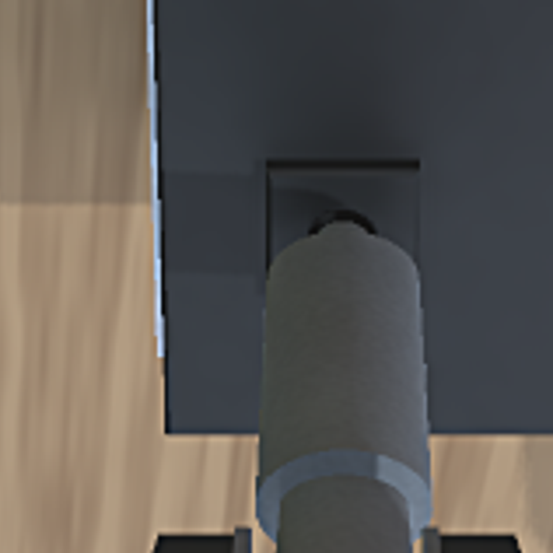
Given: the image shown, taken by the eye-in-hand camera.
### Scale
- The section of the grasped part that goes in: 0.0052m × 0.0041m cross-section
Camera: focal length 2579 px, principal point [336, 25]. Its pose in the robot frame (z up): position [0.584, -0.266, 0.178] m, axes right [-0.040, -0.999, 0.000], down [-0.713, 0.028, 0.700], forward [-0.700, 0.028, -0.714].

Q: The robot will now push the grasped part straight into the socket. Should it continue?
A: Yes. It's lined up and straight, so slide it straight in.
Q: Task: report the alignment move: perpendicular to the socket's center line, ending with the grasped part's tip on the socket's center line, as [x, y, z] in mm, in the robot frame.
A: [0.0, 0.0, 0.0]
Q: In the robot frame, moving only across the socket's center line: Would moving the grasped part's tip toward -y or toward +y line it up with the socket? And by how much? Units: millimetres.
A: 0 mm
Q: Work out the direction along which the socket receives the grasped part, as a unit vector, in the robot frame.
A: [-0.37, 0.01, -0.93]
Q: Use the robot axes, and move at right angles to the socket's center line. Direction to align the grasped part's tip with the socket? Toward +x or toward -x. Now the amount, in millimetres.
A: 0 mm
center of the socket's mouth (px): [342, 240]
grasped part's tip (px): [342, 248]
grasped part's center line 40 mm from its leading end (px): [344, 524]
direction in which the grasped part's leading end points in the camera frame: [0.00, -0.39, 0.92]
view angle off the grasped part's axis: 27.7°
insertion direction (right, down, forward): [0.00, -0.39, 0.92]
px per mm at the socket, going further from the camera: 10.8
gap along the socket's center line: 1 mm
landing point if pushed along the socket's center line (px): [342, 240]
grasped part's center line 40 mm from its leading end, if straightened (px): [344, 524]
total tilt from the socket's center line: 0.0°
